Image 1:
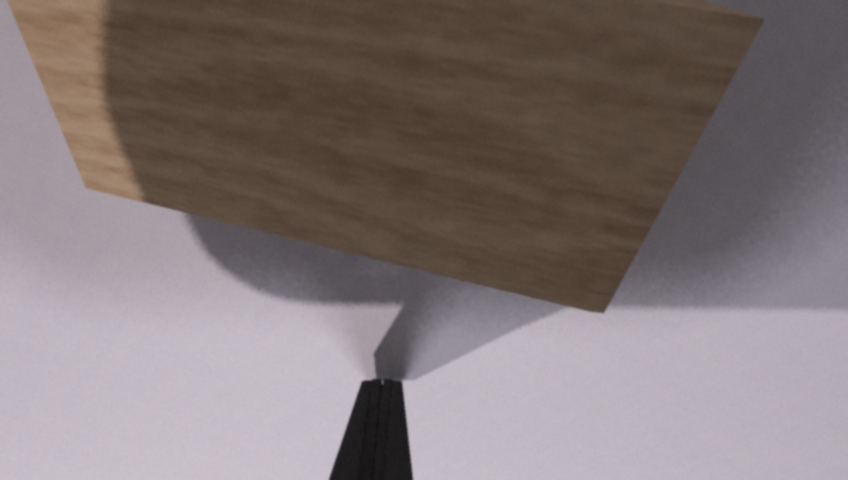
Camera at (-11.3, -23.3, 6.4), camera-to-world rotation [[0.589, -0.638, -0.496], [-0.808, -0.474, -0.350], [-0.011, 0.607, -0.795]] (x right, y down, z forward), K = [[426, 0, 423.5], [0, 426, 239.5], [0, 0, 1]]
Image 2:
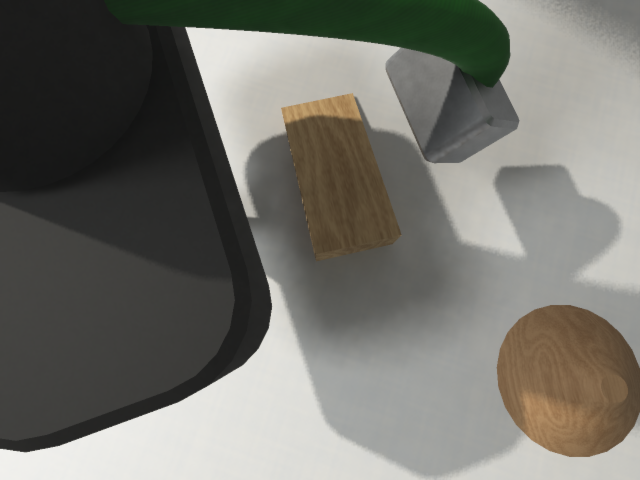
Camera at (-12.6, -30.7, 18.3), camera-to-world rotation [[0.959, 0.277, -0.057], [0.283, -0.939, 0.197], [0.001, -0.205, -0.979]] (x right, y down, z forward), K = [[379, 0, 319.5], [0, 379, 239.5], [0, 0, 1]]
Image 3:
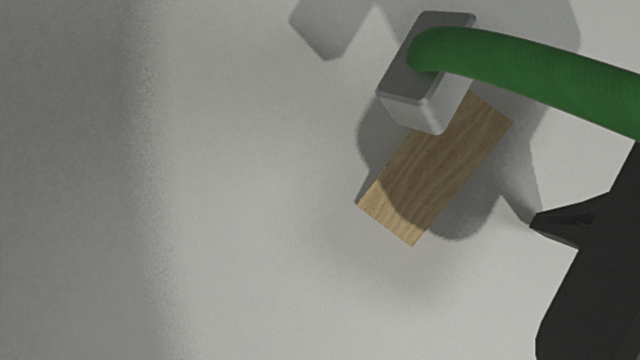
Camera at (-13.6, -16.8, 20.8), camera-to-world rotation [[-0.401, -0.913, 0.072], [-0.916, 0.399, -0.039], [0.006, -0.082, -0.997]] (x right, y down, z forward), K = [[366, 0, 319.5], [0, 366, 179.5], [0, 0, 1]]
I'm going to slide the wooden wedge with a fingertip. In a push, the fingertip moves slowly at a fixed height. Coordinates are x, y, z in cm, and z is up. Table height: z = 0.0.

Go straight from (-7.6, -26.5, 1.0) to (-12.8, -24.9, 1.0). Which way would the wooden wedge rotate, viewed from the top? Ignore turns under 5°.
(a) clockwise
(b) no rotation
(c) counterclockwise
a
